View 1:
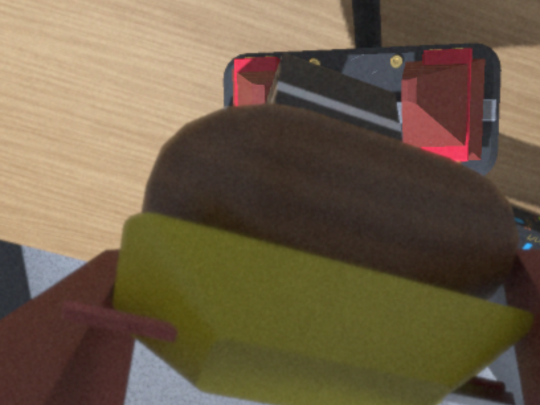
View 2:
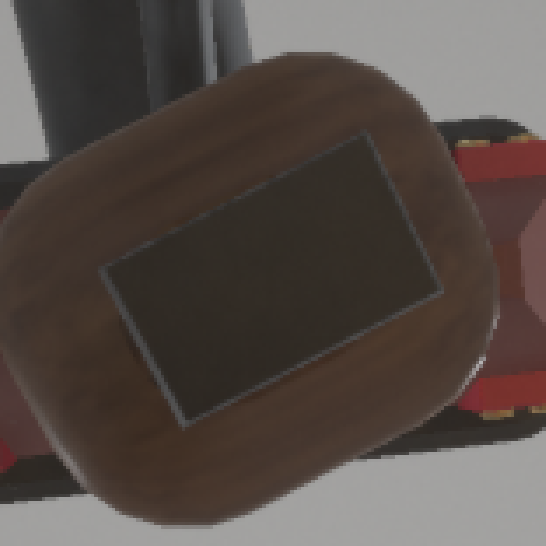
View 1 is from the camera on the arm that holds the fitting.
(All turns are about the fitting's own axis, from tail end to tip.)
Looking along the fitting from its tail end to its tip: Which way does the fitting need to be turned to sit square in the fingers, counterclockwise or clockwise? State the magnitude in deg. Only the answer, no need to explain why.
Counterclockwise, 21°
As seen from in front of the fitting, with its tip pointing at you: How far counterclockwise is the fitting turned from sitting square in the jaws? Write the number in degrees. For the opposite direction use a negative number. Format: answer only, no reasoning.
21
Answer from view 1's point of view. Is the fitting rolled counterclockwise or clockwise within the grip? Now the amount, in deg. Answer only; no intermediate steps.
Clockwise, 21°
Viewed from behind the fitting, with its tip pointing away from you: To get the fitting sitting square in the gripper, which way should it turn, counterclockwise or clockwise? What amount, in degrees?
Counterclockwise, 21°
